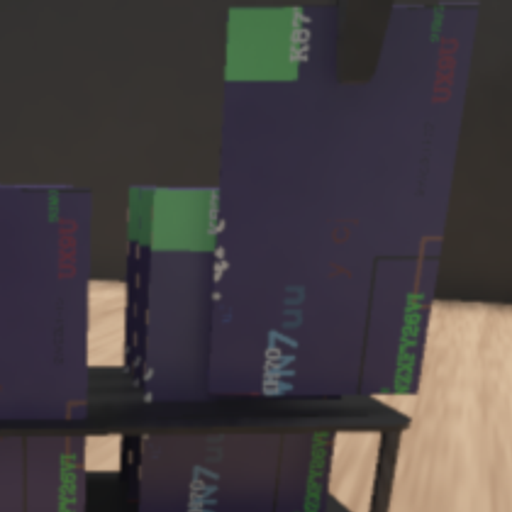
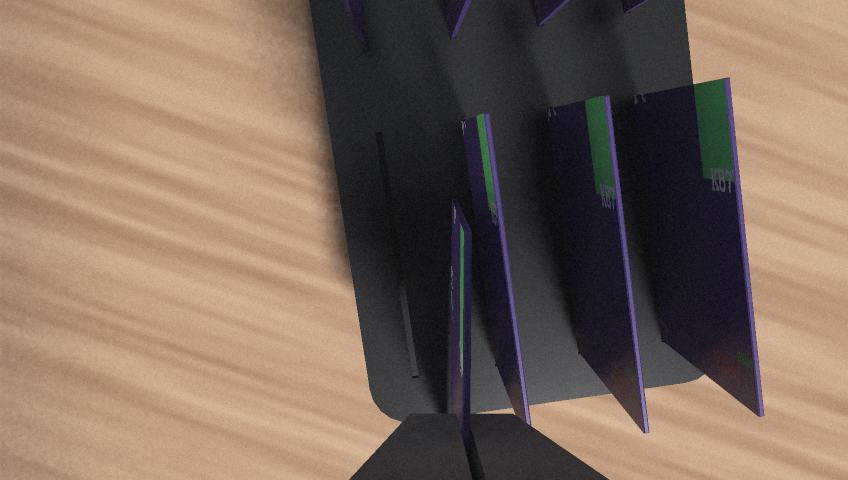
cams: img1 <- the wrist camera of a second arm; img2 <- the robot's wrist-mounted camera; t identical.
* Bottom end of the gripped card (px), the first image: (312, 394)
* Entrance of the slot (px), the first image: (263, 416)
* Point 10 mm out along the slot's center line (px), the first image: (267, 375)
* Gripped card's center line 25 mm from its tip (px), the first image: (322, 295)
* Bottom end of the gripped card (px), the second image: (453, 323)
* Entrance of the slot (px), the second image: (397, 257)
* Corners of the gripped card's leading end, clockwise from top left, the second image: (451, 204), (456, 204), (454, 439), (450, 439)
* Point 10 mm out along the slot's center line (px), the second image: (396, 263)
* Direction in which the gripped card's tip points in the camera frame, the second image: [0.02, -0.09, 1.00]
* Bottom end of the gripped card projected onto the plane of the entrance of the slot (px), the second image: (452, 320)
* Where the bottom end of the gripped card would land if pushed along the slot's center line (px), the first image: (310, 406)
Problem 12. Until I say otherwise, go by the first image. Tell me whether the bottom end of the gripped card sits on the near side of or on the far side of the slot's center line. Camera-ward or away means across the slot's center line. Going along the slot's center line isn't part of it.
Far side
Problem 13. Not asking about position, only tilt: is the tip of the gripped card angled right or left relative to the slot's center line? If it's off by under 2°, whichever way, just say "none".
none
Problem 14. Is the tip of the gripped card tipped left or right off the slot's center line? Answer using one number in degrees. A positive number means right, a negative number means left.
+1
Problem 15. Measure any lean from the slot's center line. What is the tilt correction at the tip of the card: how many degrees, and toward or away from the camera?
2° toward the camera
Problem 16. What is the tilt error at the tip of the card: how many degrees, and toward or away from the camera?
2° away from the camera
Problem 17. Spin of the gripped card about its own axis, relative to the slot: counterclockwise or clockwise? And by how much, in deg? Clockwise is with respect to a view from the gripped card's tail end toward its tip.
8° clockwise
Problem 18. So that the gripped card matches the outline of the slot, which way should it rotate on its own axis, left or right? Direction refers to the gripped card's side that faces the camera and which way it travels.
Right
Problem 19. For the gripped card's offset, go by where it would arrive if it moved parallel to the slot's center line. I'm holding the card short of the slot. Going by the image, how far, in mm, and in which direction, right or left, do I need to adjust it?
11.4 mm, left
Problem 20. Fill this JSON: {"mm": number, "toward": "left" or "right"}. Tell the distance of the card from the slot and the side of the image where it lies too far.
{"mm": 11.4, "toward": "right"}
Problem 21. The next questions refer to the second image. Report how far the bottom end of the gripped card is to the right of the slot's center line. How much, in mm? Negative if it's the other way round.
+12.1
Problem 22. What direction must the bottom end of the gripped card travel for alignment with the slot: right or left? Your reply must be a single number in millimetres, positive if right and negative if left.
-12.1
